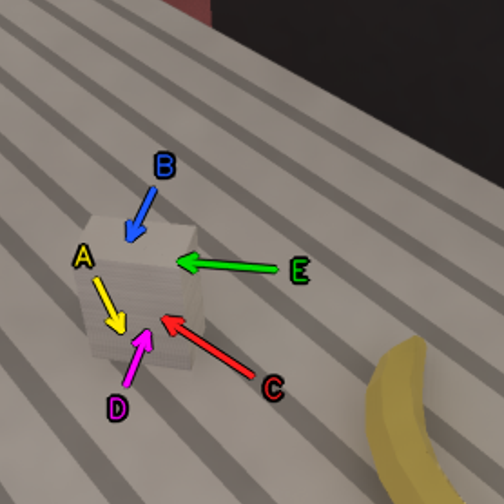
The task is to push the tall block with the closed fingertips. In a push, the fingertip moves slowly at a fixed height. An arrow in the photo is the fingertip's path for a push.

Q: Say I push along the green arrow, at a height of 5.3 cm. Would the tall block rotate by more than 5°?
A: Yes.
